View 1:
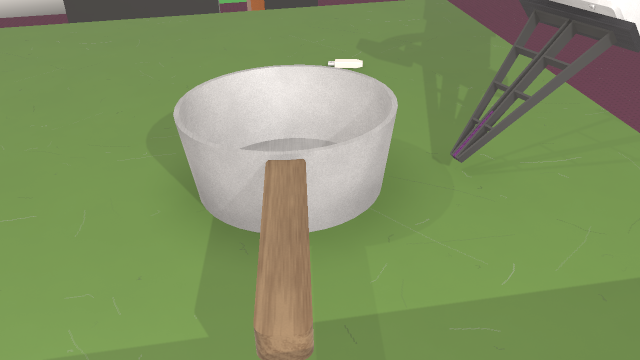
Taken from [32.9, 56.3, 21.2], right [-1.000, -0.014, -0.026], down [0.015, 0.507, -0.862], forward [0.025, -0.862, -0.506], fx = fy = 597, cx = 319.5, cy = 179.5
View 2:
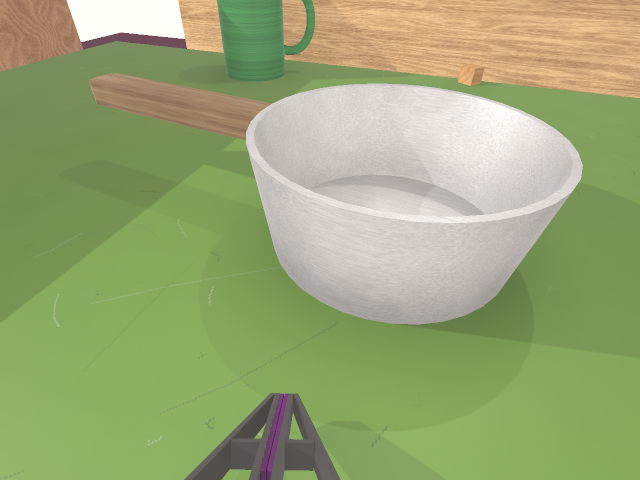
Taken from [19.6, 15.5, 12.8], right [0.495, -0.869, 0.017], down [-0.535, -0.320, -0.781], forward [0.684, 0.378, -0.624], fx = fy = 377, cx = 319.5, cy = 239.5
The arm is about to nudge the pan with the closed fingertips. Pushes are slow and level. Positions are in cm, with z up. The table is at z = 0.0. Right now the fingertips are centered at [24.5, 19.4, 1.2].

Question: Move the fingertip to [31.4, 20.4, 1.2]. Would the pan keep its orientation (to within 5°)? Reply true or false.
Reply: true

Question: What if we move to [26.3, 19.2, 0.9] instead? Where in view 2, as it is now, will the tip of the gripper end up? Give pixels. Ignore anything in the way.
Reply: [317, 365]

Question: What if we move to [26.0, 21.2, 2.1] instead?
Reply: [265, 326]

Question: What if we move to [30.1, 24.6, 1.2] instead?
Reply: [259, 250]

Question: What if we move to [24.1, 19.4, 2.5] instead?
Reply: [274, 389]

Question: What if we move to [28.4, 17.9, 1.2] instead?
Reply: [374, 335]
